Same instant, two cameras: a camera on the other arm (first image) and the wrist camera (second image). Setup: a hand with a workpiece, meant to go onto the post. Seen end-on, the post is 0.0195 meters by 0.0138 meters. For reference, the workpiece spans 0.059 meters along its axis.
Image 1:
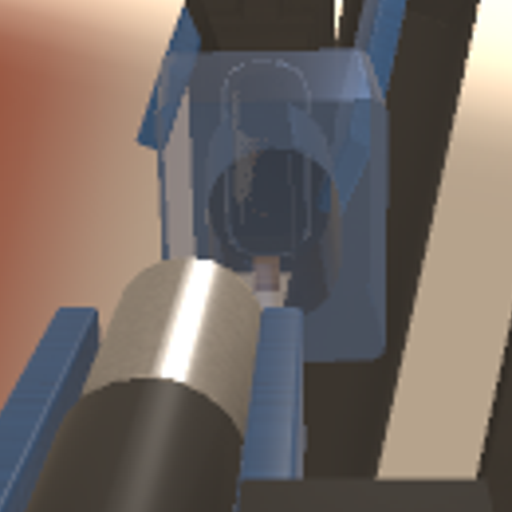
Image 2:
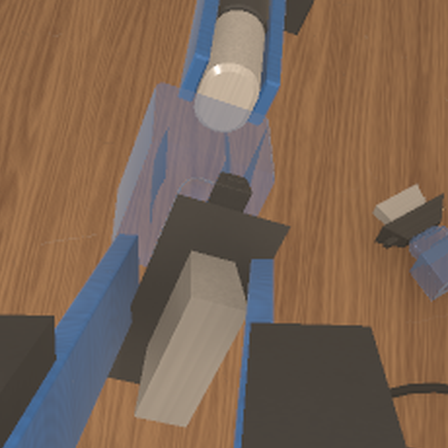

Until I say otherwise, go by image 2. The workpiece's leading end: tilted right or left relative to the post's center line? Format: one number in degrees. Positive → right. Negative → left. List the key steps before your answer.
Leading end at (191, 156)
50 mm back along its center line: (189, 325)
If it were straight, that would be at (159, 326)
The difference has a component of 29.3 px right
At about 5.96 px/mm, that's 29.3 / 5.96 = 4.9 mm
Its back end leans asin(4.9 / 50) = 6° that way, so its leading end points left
Answer: -6
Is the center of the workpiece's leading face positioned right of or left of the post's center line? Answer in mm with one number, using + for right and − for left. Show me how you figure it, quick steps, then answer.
Leading end at (191, 156), post at (226, 101)
Gap along the axis ≈ 29.0 mm
Pushed straight on, it lands at (204, 86)
Its miss has a component of 23.7 px left
Scale that way ≈ 4.22 px/mm
Offset = 23.7 / 4.22 = 5.6 mm
Answer: -5.6
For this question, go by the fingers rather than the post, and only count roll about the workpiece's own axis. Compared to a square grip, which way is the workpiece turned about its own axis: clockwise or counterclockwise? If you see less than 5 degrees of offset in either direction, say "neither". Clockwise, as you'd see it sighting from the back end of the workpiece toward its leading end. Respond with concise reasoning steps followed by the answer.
Across its leading end, its midline runs from (135, 140) to (244, 173)
Square in the fingers, that would run from (133, 157) to (248, 156)
So it's rolled about 21° clockwise
Answer: Clockwise
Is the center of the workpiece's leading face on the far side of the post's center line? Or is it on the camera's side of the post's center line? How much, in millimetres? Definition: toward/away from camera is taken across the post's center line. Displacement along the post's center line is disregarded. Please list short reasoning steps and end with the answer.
Image 2: leading end at (191, 156), post at (226, 101)
Image 1: leading end at (274, 237), post at (191, 352)
Let g be the gap along the axis, d the offset away from image 2's camera, and s the offset to the right in image 2
s ≈ -5.6 mm
In image 2 it looks 12.5 mm out along the axis: 0.52 g + 0.85 d + 0.02 s = 12.5
In image 1 it looks 14.3 mm out along the axis: 0.39 g - 0.92 d - 0.07 s = 14.3
Solving: g = 28.9 mm, d = -2.9 mm
Answer: 2.9 mm to the camera's side
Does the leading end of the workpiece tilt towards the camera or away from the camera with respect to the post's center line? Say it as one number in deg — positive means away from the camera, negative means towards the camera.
1
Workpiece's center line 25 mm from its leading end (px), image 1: (267, 164)
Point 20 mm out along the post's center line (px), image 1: (211, 280)
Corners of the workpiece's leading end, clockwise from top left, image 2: (157, 79), (271, 116), (220, 224), (115, 194)
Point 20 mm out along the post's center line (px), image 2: (218, 149)
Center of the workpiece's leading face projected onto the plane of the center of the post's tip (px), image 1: (257, 335)
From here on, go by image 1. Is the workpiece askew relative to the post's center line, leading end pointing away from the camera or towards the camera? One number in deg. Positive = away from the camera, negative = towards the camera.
1
